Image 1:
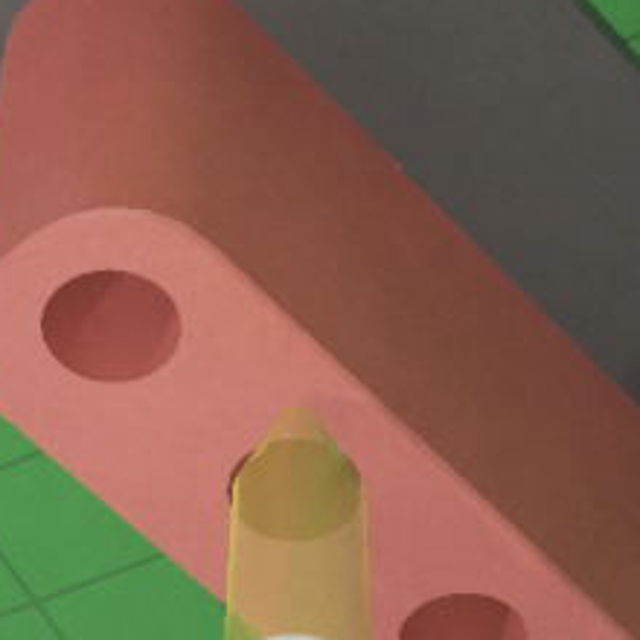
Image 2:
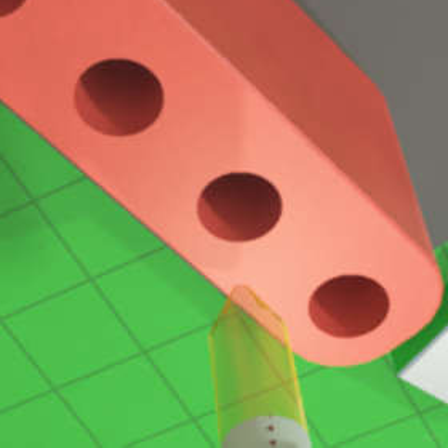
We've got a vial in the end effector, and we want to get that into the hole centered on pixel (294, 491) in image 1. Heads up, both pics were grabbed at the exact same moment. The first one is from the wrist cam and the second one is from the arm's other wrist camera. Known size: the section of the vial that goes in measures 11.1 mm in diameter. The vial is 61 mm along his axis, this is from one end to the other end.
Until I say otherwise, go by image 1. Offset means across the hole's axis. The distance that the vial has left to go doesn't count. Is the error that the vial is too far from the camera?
No

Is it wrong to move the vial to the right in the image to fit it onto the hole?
Yes

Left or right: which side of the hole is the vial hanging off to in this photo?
right

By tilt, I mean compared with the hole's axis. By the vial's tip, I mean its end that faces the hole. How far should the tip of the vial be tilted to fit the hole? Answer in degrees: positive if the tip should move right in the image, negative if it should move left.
-3°

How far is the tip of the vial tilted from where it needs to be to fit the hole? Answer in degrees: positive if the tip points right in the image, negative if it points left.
+3°
